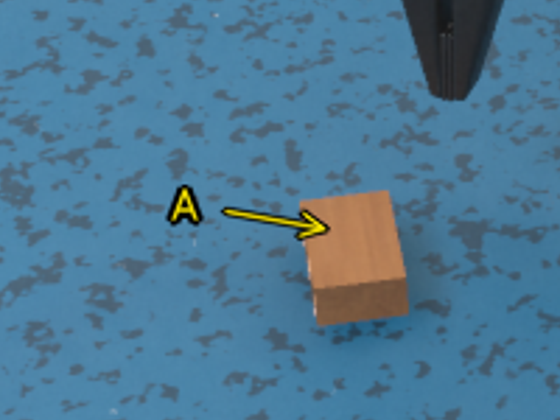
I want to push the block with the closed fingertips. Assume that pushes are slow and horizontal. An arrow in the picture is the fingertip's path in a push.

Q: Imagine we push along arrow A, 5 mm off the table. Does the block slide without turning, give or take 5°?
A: No.
